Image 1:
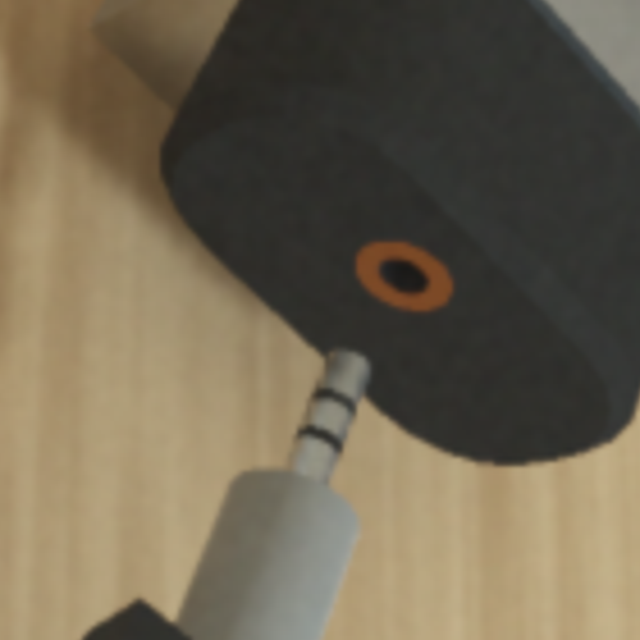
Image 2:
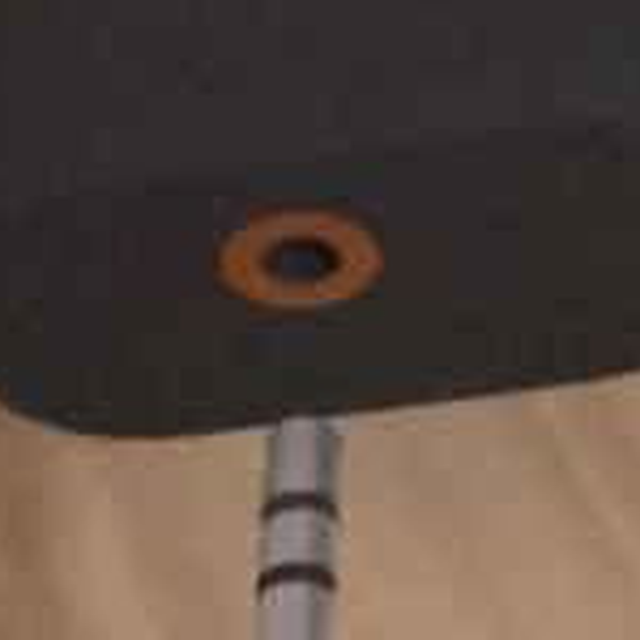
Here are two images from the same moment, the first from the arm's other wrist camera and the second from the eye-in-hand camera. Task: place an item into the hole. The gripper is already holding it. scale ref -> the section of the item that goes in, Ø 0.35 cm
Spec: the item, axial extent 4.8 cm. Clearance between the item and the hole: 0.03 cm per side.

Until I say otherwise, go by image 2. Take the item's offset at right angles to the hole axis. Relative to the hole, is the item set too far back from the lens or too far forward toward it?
Too far back from the lens, 2.2 mm.

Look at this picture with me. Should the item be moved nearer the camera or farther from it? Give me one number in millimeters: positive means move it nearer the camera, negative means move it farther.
+2.2 mm
